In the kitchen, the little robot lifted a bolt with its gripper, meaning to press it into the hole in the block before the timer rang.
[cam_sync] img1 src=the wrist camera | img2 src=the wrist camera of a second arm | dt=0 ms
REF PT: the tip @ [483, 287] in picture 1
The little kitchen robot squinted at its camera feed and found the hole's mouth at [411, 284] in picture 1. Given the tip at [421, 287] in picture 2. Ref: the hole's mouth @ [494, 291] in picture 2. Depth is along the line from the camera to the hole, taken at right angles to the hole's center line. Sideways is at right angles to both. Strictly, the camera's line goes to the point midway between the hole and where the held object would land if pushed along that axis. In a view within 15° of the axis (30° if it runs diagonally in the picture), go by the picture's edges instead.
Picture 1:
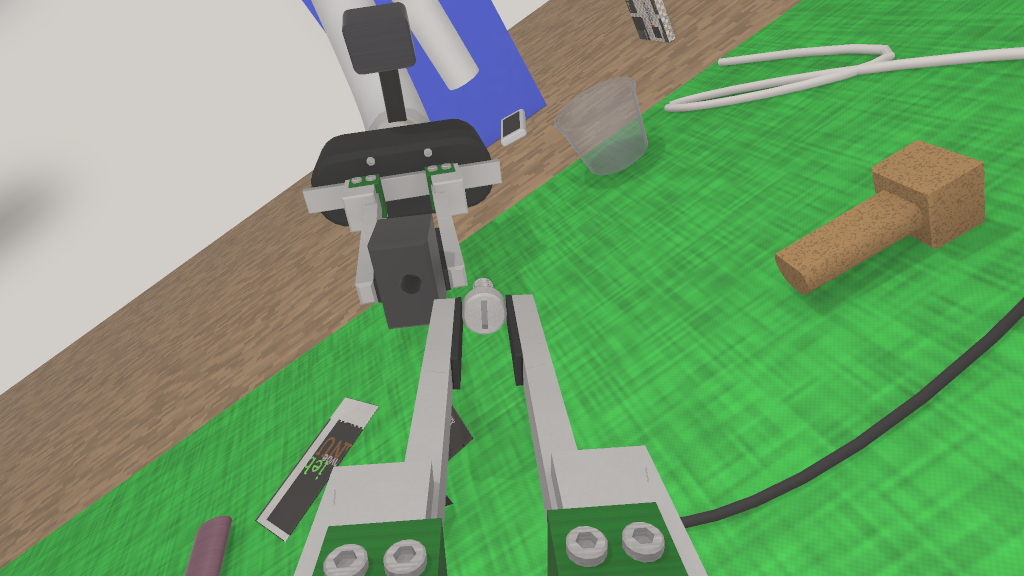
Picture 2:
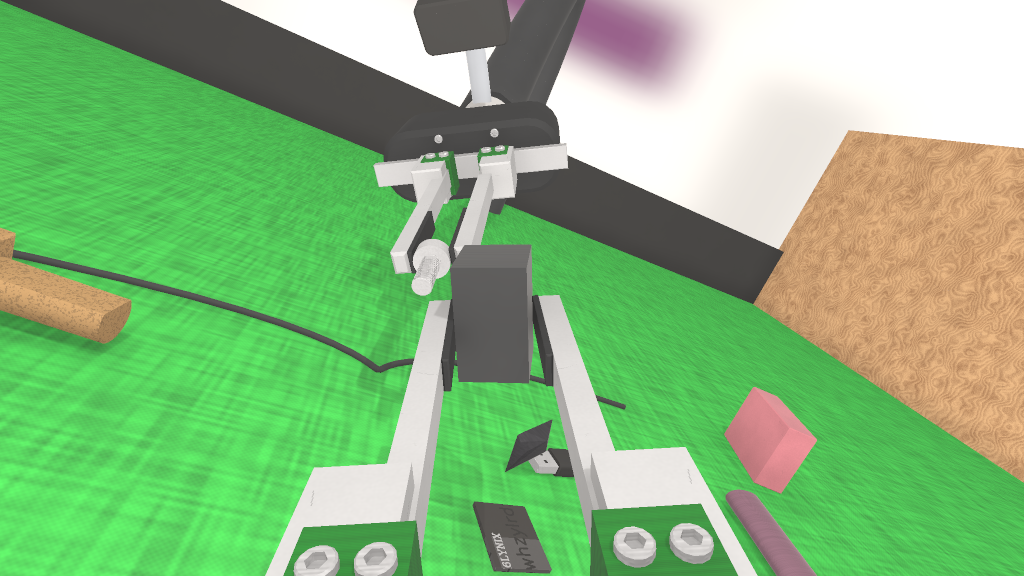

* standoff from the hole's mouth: 7.0 mm
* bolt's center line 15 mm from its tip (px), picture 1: [483, 301]
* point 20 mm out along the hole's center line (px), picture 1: [405, 311]
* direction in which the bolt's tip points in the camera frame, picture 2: [-0.06, 0.51, -0.86]
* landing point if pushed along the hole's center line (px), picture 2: [416, 293]
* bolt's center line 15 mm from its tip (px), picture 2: [429, 268]
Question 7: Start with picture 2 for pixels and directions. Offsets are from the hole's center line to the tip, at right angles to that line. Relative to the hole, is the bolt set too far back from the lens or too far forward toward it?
Too far back from the lens, 14.7 mm.
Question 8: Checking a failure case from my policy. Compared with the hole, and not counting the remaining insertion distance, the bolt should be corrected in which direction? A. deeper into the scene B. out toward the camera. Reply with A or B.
B
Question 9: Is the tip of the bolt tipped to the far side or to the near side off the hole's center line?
far side
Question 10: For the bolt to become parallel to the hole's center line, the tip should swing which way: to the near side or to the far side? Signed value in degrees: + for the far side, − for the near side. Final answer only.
-8
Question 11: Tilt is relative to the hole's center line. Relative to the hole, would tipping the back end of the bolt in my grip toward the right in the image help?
Yes
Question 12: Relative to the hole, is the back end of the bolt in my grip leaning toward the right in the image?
No
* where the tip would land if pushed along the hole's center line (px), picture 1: [482, 278]
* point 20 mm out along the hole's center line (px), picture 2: [500, 273]
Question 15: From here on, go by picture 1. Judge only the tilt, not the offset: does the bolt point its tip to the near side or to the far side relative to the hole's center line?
far side
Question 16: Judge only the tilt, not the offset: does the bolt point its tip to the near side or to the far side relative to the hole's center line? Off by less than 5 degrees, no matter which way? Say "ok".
far side
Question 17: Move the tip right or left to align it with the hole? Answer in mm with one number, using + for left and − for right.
27.7
